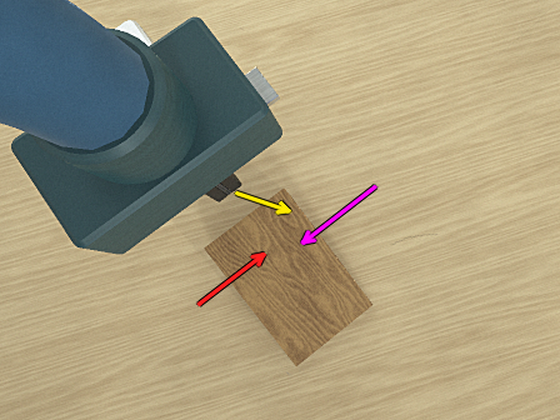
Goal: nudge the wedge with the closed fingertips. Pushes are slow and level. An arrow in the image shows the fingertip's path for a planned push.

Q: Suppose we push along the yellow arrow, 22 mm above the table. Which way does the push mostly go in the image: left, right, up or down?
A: right

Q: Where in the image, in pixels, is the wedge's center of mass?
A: [280, 262]

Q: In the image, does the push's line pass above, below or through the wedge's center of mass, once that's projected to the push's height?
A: Above it

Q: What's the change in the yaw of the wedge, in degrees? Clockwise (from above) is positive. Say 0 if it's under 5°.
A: 18
